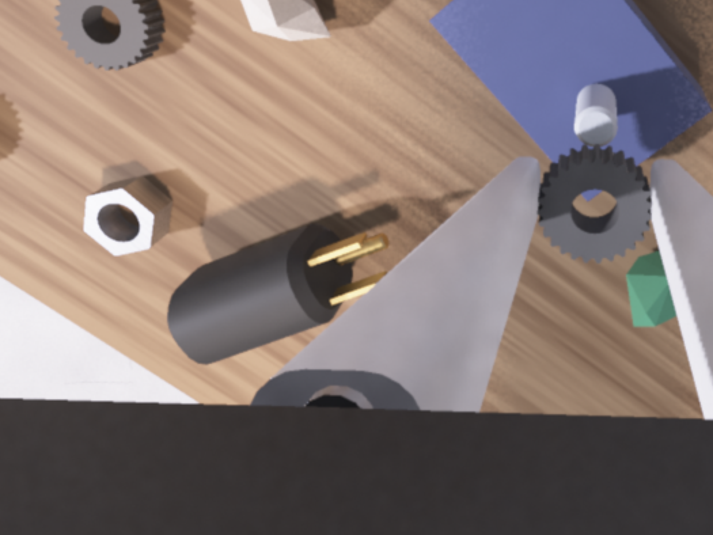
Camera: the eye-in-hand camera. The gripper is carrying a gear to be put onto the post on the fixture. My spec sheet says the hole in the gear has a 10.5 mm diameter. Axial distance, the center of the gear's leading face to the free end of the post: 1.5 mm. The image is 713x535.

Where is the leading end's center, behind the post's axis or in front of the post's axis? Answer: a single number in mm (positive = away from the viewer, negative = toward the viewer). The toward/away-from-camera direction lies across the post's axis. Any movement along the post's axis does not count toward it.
15
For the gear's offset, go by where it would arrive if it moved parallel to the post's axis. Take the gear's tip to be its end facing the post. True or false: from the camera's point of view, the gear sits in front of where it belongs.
False
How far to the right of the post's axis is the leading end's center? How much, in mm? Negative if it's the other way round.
0
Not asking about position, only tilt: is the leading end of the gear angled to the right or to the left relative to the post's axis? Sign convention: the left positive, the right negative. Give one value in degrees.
1
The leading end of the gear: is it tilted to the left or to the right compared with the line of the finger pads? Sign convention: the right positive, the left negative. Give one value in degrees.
-1
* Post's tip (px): [596, 128]
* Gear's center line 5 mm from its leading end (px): [594, 205]
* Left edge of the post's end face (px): [578, 128]
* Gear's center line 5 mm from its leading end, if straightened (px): [594, 204]
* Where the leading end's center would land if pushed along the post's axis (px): [594, 192]
